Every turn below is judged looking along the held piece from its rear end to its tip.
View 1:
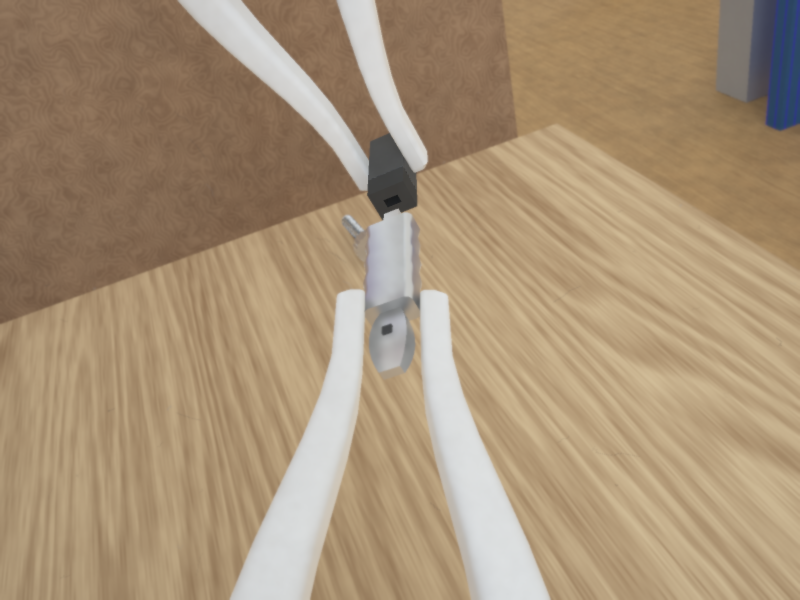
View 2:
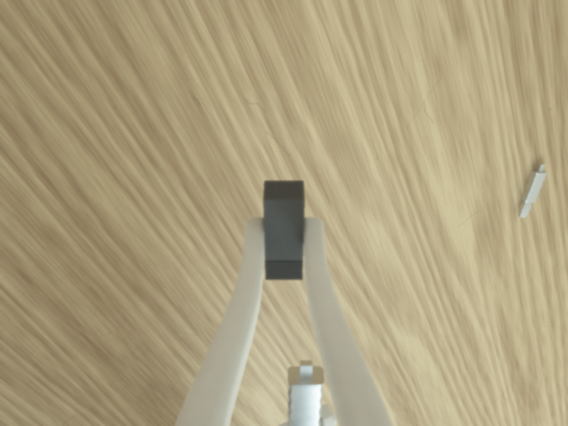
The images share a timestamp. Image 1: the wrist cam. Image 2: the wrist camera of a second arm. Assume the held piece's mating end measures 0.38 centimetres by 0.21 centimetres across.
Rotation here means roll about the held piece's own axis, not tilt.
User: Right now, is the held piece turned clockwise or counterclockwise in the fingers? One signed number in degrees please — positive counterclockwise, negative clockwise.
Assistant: +26
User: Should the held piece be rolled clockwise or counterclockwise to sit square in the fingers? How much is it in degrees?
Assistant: 26° clockwise
